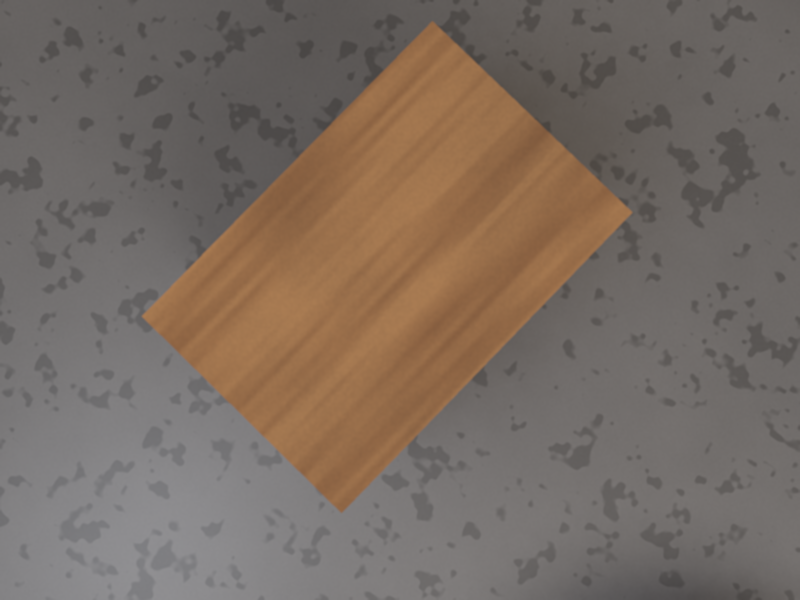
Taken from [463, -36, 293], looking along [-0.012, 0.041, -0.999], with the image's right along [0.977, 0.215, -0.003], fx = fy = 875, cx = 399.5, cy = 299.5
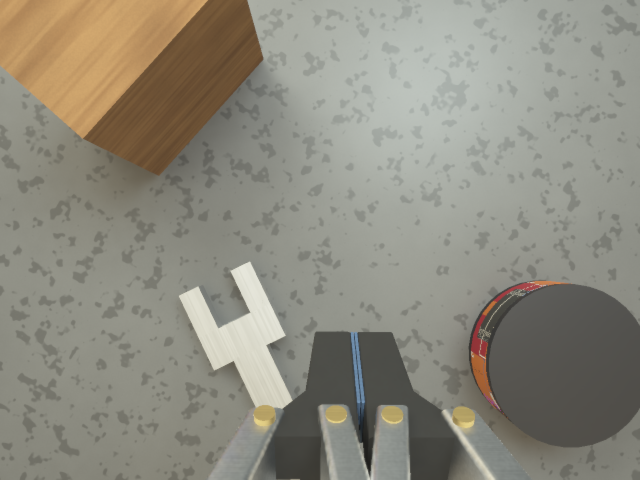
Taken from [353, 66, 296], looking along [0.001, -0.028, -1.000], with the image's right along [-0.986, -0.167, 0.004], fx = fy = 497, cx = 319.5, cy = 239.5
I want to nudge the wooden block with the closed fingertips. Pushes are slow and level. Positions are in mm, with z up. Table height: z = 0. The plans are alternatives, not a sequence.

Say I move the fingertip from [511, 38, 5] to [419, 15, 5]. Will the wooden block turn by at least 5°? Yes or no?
Yes

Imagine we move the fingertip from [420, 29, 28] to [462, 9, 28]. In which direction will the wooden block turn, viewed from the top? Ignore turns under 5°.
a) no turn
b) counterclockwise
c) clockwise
c

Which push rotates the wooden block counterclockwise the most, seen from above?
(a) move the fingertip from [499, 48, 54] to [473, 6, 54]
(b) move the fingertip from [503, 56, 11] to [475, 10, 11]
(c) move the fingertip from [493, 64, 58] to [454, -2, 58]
(c)
